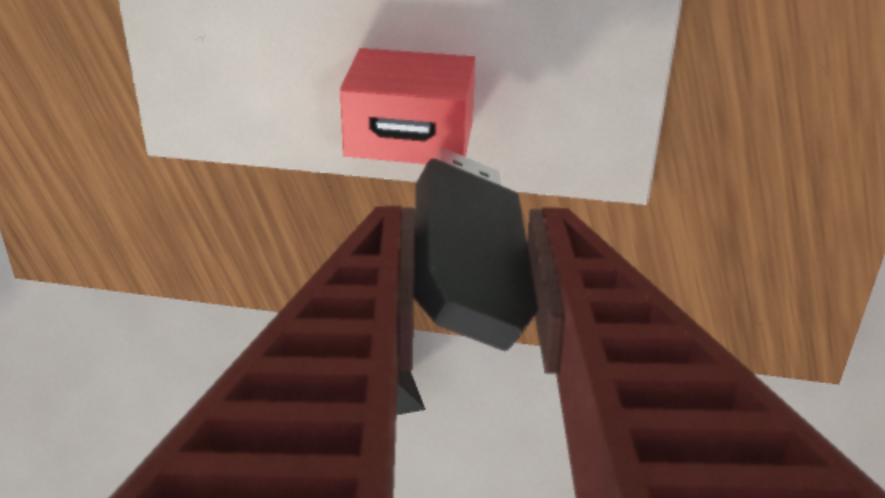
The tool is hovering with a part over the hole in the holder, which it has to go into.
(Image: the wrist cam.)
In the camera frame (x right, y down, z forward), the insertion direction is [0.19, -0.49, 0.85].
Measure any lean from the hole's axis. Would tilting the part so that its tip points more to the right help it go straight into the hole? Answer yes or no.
yes
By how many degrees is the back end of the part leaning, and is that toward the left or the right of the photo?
8°, toward the right.
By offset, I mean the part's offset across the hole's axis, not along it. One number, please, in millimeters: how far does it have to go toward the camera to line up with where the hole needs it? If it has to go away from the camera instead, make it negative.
+4.4 mm
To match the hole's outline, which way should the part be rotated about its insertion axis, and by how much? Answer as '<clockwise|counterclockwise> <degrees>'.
counterclockwise 25
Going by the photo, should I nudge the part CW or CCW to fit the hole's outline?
Nudge it 25° CCW.
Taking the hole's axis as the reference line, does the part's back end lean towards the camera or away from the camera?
towards
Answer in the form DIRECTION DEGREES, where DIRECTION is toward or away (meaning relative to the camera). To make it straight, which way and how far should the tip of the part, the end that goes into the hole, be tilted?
toward 6
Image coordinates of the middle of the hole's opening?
(402, 129)
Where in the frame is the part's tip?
(465, 166)
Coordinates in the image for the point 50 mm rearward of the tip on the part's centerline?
(477, 325)
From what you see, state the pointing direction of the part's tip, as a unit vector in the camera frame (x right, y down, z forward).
[0.04, -0.43, 0.90]
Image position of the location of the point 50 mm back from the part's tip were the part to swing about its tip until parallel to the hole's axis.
(431, 337)
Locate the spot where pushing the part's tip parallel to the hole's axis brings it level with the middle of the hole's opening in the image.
(465, 163)
